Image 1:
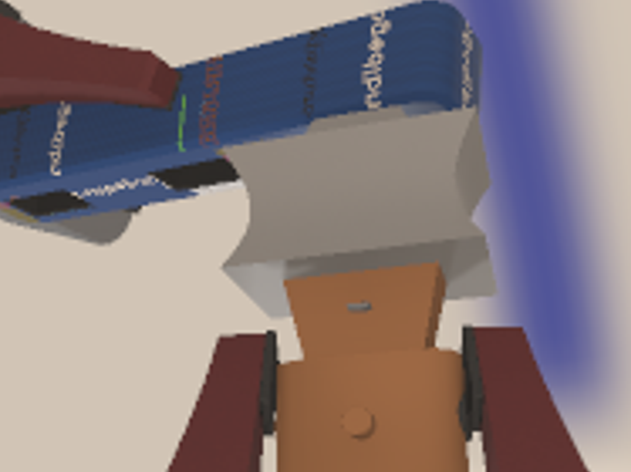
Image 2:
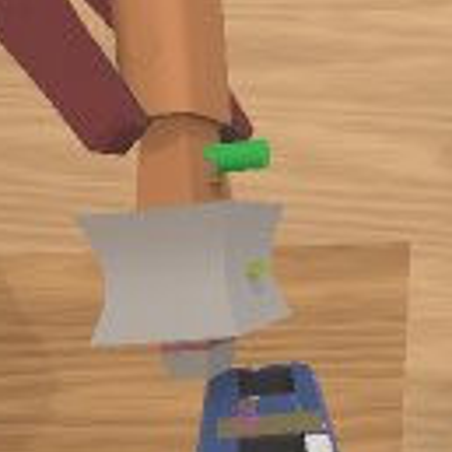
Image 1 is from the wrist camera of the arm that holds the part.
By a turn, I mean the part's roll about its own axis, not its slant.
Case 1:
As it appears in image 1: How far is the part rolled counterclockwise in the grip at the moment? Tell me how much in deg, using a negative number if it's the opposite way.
11.4
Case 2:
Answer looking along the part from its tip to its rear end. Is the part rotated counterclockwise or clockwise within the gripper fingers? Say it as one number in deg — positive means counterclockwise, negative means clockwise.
-11.4
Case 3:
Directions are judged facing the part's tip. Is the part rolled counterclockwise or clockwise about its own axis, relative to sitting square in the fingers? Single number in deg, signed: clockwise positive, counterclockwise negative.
11.4
